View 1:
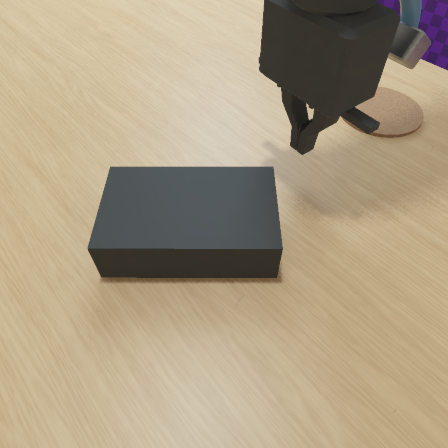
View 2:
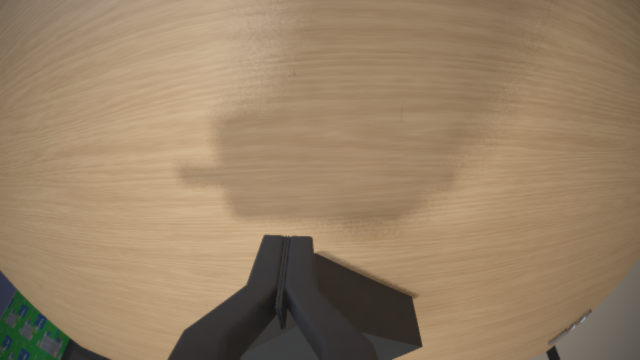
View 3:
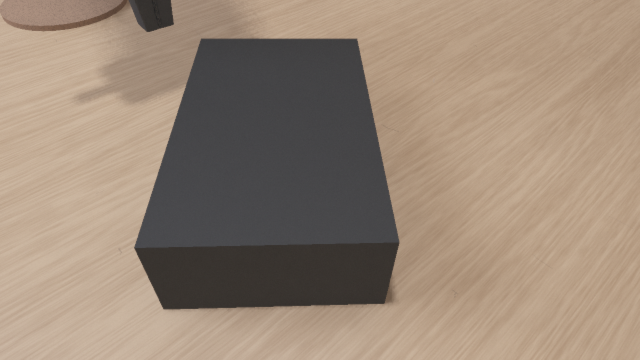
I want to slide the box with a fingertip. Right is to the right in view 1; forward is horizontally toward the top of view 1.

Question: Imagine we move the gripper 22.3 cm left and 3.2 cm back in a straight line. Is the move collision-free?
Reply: No
